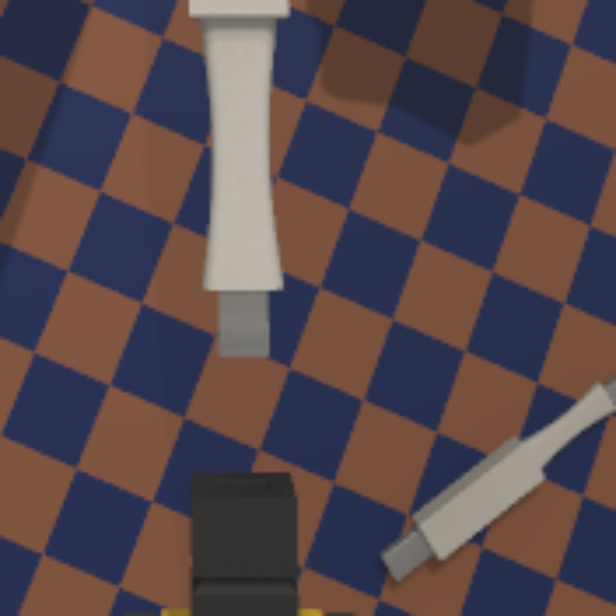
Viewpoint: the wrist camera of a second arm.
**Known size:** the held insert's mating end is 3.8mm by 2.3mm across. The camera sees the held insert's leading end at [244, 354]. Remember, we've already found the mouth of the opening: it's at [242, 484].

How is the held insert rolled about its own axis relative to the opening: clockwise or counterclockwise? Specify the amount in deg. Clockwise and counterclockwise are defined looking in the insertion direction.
Hard to tell from this view: somewhere between 6° clockwise and 27° counterclockwise. I'd look again from closer, or from another side.
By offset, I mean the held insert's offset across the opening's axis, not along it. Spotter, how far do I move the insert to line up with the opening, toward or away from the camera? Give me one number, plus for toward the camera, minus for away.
-9.6 mm
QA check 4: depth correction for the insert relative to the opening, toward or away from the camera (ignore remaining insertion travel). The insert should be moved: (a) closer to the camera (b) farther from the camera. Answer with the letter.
b
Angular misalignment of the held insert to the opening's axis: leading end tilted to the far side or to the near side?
Near side
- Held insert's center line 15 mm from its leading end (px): [240, 145]
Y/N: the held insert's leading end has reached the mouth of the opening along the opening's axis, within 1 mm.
No
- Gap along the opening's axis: 11.5 mm
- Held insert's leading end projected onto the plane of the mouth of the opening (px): [245, 521]
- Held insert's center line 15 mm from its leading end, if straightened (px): [242, 146]
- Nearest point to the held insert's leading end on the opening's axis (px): [241, 329]
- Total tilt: 4°
